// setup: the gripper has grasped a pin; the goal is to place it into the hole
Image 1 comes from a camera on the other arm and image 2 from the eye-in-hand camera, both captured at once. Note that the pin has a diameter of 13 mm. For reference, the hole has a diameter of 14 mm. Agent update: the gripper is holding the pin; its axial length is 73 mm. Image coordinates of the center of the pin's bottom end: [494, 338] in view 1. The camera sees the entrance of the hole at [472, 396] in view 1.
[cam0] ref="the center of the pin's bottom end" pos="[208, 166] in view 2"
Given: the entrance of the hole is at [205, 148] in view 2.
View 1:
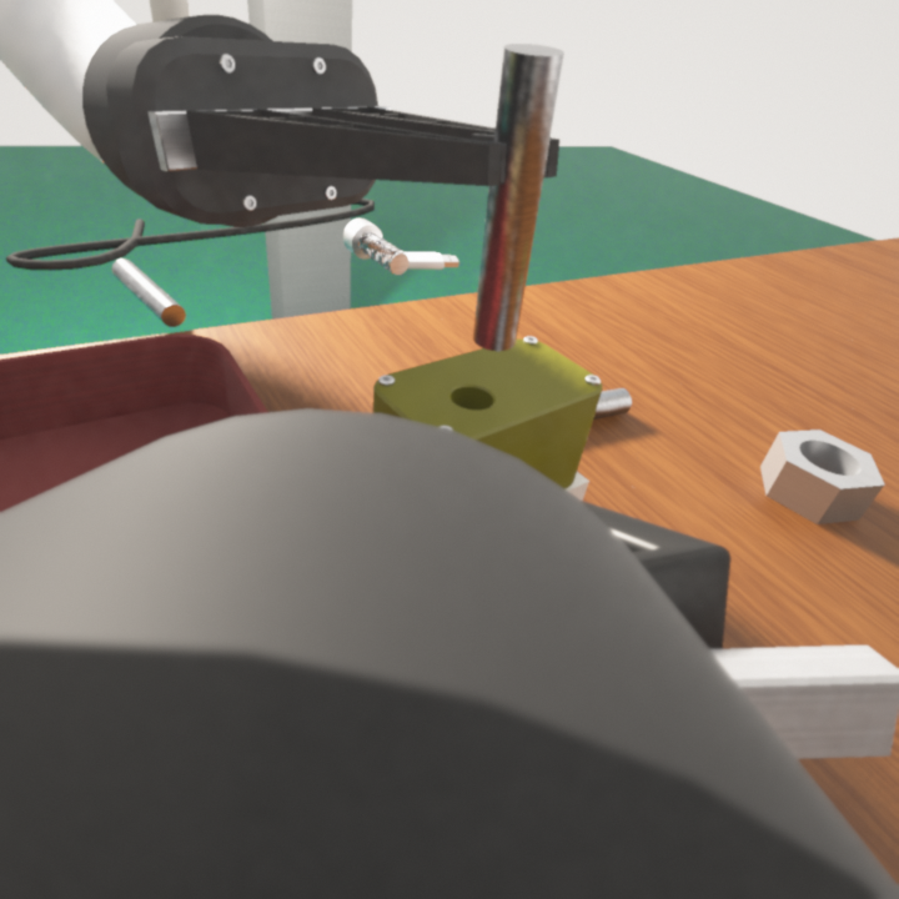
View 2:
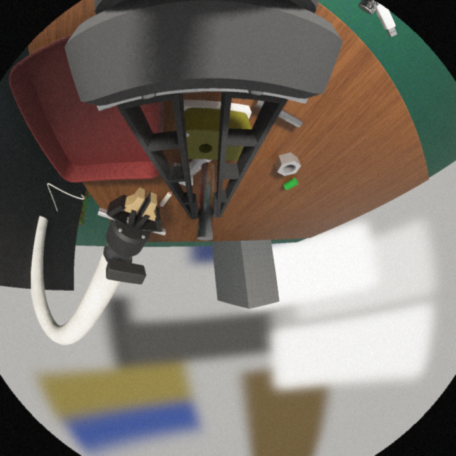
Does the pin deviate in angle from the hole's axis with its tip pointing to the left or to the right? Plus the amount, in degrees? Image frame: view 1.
2° right
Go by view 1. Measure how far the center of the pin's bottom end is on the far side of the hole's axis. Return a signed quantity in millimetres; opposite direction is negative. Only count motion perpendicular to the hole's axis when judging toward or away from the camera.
-1
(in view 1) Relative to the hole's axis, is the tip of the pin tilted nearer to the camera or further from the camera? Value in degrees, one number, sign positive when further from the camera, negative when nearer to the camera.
+6
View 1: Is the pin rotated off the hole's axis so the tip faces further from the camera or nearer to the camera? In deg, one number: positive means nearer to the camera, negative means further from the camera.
-6
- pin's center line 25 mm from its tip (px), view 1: [505, 259]
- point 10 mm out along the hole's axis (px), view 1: [476, 369]
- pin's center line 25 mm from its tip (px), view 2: [206, 187]
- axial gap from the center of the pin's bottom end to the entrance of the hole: 22 mm
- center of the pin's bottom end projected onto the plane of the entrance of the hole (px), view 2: [207, 150]
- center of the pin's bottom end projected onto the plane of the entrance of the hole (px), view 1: [484, 399]
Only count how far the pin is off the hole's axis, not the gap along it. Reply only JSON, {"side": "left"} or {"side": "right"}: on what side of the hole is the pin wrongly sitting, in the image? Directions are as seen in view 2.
{"side": "right"}
